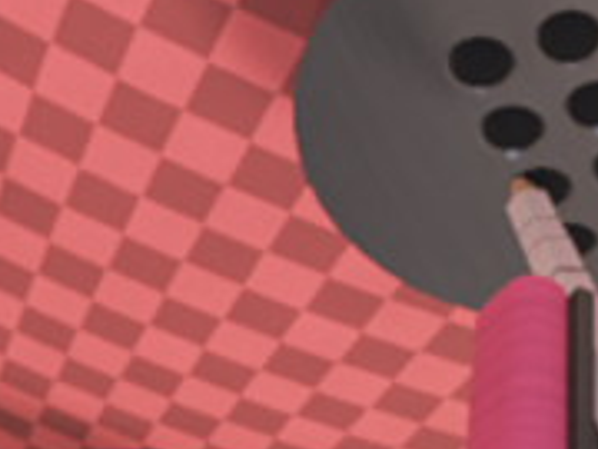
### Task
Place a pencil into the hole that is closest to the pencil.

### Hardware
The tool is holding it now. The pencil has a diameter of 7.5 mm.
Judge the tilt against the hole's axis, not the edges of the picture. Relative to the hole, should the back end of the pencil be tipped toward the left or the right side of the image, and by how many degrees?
Toward the left side, 10 degrees

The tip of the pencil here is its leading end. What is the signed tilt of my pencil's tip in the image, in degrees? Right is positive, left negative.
-10°

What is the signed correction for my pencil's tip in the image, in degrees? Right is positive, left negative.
10°

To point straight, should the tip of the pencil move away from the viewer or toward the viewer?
toward

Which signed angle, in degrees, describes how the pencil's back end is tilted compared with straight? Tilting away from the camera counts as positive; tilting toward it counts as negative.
-18°

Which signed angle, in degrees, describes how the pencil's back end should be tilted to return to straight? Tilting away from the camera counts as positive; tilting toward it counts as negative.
+18°
